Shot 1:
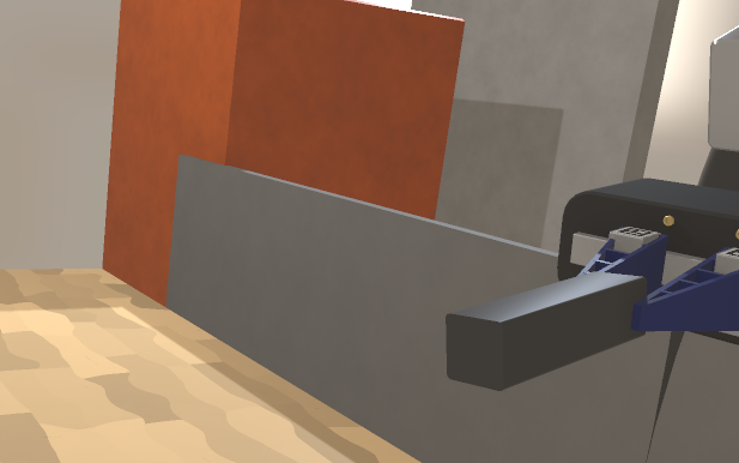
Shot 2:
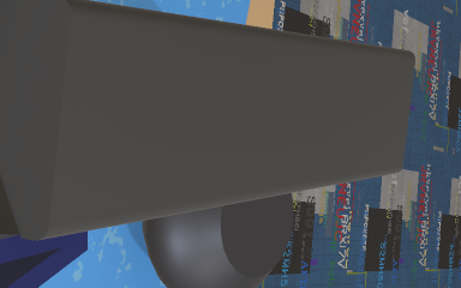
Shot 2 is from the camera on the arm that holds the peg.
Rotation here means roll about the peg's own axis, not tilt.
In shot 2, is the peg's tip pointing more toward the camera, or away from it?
Away
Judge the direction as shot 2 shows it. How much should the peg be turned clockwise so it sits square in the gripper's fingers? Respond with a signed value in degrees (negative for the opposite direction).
-7
